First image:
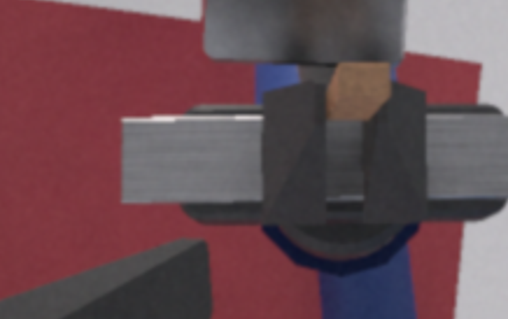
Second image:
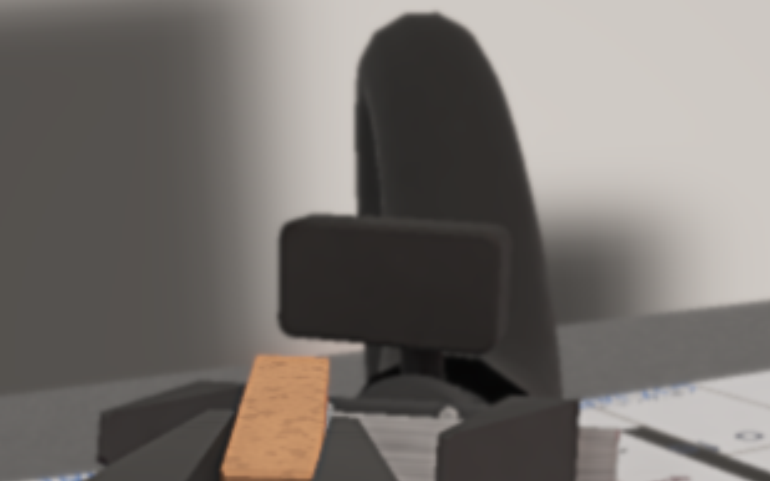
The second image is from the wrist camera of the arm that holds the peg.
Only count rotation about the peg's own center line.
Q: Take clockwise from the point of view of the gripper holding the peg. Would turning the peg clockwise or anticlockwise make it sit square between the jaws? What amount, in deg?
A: clockwise, 0.1°
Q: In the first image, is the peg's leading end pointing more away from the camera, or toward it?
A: toward
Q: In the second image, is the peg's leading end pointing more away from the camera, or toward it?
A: away
